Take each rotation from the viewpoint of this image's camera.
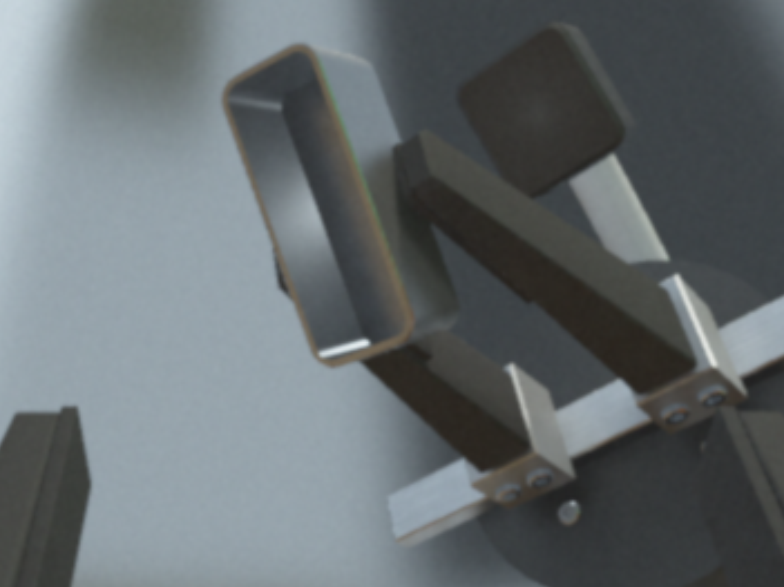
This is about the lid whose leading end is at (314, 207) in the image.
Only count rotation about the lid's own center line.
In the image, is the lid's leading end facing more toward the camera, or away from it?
toward
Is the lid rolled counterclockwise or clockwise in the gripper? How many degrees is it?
clockwise, 9 deg
